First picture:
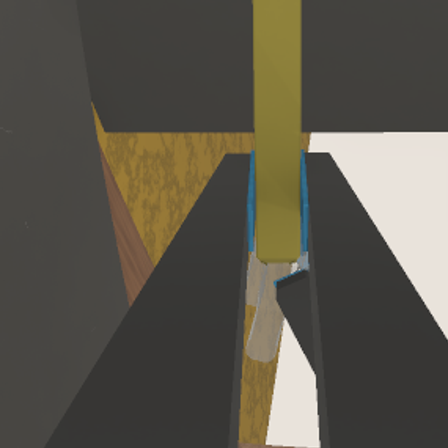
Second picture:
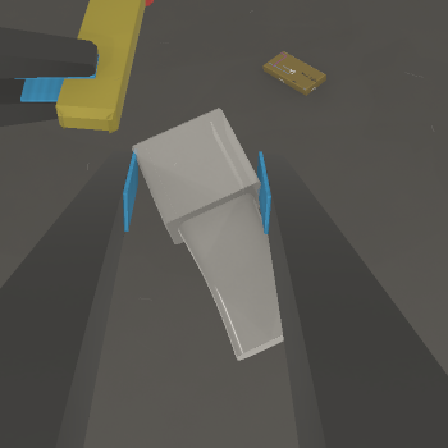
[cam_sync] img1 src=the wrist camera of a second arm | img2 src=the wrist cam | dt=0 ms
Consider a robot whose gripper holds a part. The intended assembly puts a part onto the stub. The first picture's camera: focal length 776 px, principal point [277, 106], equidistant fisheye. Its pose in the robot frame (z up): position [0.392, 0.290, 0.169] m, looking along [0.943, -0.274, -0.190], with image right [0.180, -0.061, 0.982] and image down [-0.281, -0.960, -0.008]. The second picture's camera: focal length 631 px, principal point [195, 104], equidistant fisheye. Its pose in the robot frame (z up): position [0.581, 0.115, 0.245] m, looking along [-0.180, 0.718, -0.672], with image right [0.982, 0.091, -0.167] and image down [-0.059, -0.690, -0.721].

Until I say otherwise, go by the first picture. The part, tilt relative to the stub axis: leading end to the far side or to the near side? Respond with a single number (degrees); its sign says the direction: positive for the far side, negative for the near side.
-28

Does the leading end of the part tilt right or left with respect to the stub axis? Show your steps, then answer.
Leading end at [293, 224]
50 mm back along its center line: [266, 329]
If it were straight, that would be at [292, 397]
The difference has a component of 27.1 px left
At about 3.74 px/mm, that's 27.1 / 3.74 = 7.2 mm
Its back end leans asin(7.2 / 50) = 8° that way, so its leading end points right
So: right

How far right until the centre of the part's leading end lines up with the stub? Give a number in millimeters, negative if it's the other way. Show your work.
Leading end at [293, 224], stub at [278, 249]
Gap along the axis ≈ 6.3 mm
Pushed straight on, it lands at [293, 198]
Its miss has a component of 15.6 px right
Scale that way ≈ 4.76 px/mm
Offset = 15.6 / 4.76 = 3.3 mm
So: -3.3

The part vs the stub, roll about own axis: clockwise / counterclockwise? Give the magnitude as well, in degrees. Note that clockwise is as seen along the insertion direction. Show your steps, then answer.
Across its leading end, its midline runs from [261, 216] to [325, 231]
Matched to the stub, that would run from [261, 220] to [325, 227]
So it's rolled about 10° counterclockwise
So: counterclockwise, 10°

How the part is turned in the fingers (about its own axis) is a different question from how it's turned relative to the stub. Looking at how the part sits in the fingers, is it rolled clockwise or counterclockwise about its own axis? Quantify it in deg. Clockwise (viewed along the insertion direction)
counterclockwise, 9°

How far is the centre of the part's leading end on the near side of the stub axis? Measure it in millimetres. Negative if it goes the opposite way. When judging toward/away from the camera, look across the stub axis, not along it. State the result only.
-24.8

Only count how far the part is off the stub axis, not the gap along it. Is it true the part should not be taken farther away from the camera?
Yes

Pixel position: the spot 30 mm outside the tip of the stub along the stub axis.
[278, 372]

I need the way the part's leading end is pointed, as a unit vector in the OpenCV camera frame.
[0.14, -0.71, -0.69]

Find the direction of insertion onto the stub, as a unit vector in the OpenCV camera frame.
[0.00, -0.96, -0.28]

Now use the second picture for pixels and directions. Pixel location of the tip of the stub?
[85, 123]

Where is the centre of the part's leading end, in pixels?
[180, 140]

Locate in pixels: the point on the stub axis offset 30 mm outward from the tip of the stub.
[60, 224]

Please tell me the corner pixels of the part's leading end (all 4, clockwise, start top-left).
[130, 145], [220, 106], [226, 136], [143, 173]

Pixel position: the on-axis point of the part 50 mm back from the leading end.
[273, 332]

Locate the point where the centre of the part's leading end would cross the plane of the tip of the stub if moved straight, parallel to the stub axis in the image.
[183, 121]

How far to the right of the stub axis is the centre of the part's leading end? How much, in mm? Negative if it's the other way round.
23.6

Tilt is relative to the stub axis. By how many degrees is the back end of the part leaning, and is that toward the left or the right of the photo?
29°, toward the right.
